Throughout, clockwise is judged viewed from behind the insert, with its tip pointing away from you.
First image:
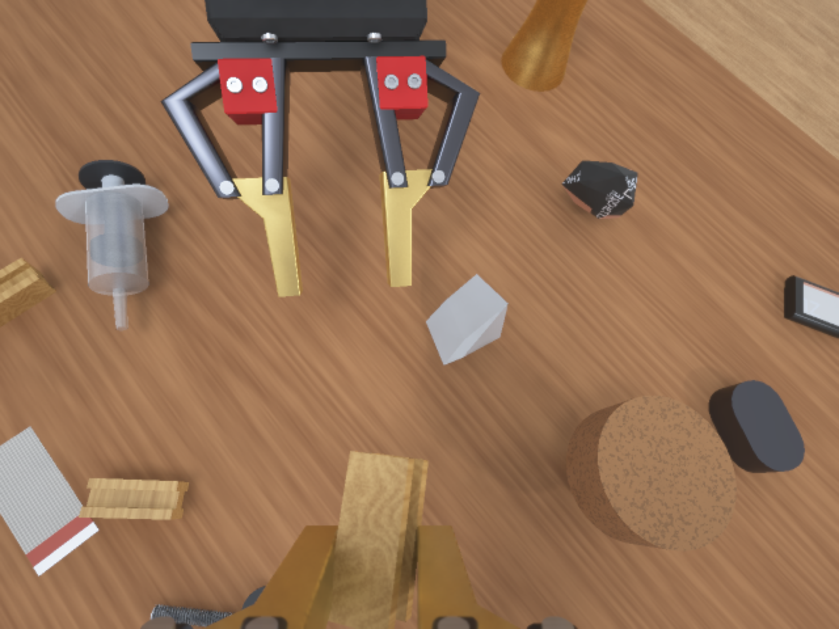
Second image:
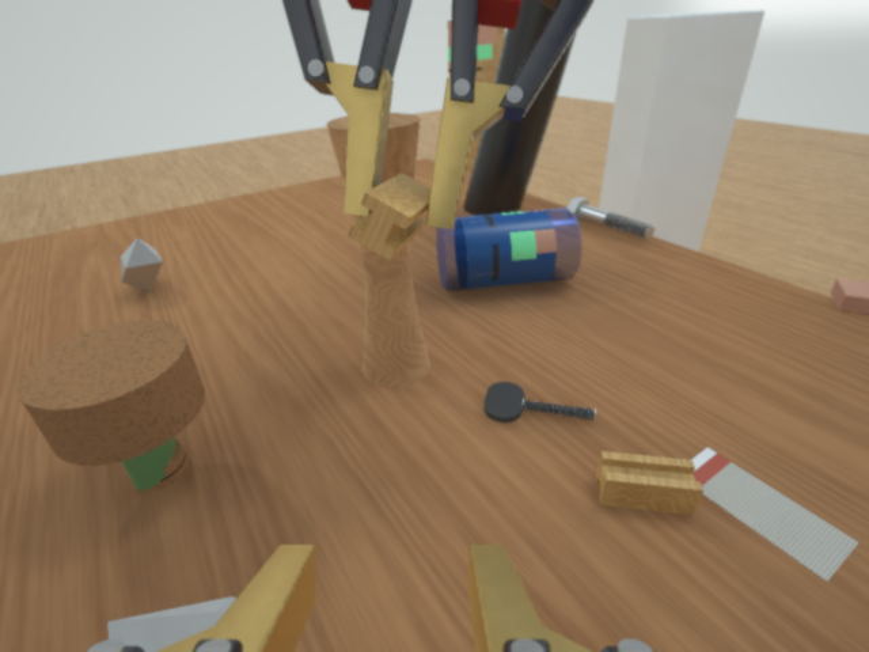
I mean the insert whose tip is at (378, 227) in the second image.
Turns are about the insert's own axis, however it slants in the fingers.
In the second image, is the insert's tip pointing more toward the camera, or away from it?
toward

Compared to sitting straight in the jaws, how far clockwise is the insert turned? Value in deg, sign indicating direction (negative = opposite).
-19

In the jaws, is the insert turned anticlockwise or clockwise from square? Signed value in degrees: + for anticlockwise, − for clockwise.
+19
